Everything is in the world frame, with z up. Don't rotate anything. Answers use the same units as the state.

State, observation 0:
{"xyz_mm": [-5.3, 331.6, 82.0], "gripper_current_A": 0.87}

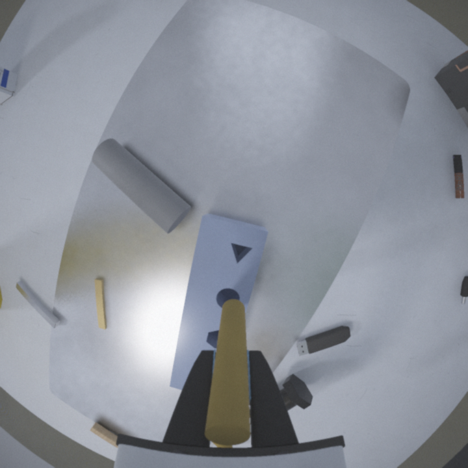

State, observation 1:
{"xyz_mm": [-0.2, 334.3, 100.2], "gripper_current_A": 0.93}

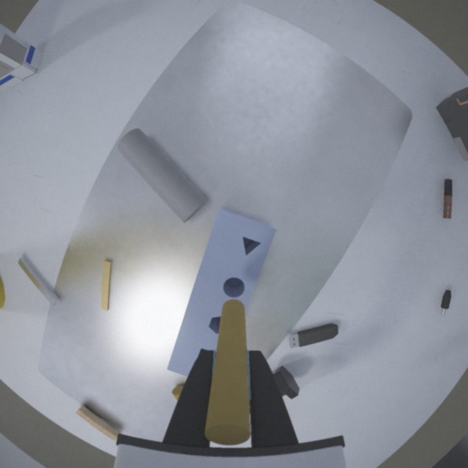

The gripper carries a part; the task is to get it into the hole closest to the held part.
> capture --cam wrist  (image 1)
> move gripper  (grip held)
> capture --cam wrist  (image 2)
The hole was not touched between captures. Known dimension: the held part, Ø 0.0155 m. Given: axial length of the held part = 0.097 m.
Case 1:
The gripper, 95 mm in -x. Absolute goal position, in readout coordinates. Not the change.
[-95.2, 334.3, 100.2]
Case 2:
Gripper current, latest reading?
0.93 A
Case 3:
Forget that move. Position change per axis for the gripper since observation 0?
[5.1, 2.7, 18.2]
